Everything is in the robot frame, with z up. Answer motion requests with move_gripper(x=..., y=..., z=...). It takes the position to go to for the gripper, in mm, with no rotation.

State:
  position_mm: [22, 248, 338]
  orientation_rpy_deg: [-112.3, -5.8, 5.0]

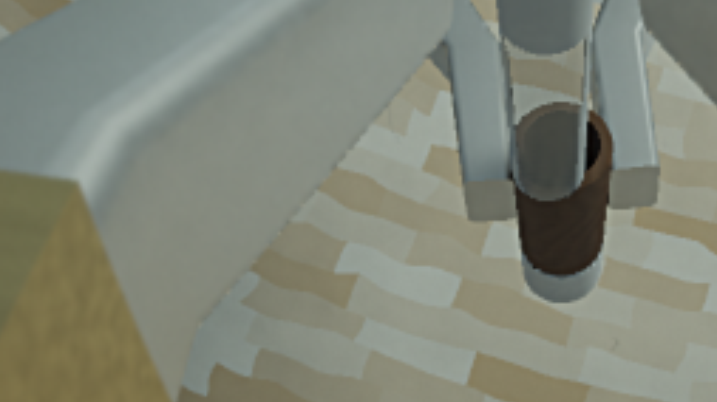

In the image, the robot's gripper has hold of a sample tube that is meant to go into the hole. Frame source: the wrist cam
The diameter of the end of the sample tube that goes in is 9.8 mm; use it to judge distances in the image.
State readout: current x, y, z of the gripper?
[22, 248, 338]
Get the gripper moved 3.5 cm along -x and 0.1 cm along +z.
move_gripper(x=-13, y=248, z=339)
